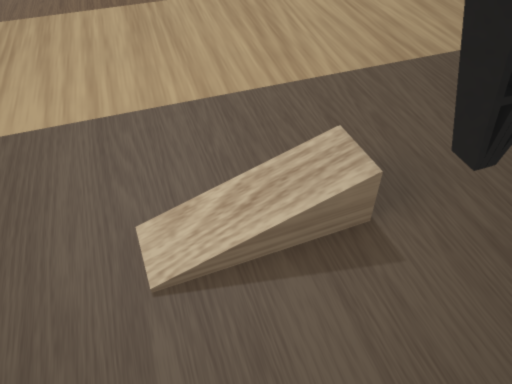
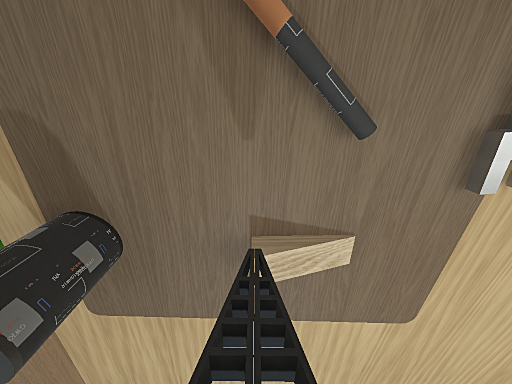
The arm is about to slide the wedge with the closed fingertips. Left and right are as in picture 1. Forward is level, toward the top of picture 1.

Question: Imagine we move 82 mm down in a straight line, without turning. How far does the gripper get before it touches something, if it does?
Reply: About 76 mm
